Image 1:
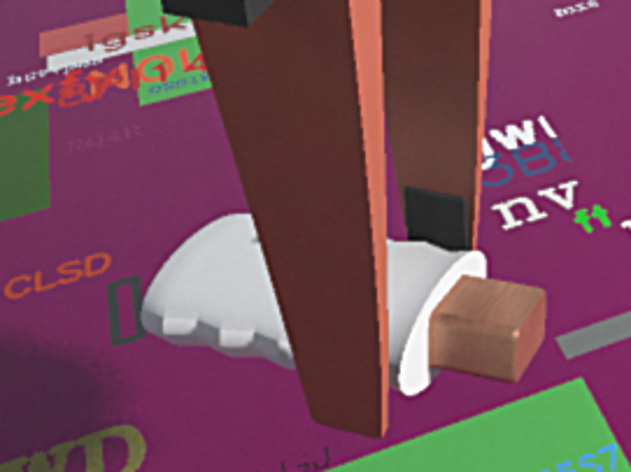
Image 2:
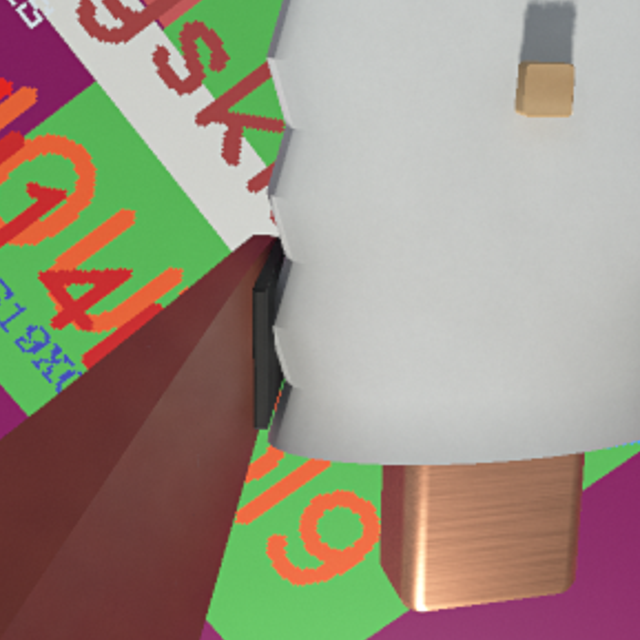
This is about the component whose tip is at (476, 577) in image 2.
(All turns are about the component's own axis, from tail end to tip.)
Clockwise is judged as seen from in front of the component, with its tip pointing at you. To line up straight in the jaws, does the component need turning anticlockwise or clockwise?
Anticlockwise
